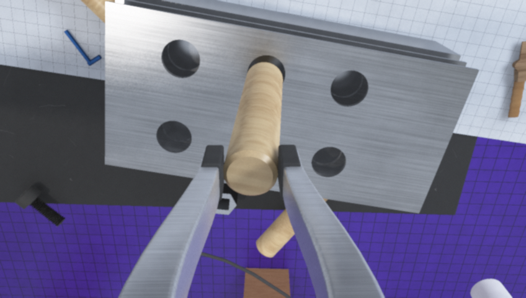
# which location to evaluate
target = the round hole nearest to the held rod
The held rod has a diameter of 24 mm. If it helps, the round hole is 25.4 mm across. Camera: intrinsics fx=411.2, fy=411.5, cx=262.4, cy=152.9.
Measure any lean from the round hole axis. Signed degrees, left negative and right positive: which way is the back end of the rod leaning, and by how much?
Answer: -3°

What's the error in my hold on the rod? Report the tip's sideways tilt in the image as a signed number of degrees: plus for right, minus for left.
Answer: 3°

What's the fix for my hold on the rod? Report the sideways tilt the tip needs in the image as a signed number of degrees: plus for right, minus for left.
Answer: -3°

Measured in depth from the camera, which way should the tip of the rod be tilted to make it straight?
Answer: Away from the camera

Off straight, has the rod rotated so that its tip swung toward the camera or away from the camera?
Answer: Toward the camera

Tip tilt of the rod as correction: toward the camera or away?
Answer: As correction, the tip should be tilted 5° away from the camera.

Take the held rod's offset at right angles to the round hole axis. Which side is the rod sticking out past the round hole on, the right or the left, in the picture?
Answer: left

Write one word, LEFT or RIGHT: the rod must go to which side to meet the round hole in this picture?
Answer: RIGHT

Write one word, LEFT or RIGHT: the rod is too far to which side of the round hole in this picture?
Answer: LEFT

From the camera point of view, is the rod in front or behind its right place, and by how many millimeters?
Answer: Behind, 2 mm

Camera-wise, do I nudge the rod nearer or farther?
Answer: nearer

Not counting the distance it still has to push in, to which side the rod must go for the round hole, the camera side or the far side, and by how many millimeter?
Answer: To the camera side, 2 mm.
